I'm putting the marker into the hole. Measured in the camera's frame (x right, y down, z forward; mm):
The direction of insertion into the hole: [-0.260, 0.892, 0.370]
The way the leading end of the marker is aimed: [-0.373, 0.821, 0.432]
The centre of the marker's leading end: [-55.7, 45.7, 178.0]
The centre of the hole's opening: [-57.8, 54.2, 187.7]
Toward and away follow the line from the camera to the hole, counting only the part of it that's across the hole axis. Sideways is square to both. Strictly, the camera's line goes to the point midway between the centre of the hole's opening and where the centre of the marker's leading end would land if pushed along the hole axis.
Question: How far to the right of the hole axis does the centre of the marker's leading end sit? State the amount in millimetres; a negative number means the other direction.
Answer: -1.9

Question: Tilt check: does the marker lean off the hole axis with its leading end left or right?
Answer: Left

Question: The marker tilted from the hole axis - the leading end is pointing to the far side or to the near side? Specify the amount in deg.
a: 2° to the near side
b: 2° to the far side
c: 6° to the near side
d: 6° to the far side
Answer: d

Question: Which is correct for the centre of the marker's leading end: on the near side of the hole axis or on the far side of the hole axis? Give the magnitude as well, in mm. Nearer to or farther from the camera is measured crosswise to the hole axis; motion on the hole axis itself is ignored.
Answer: Near side, 5.4 mm
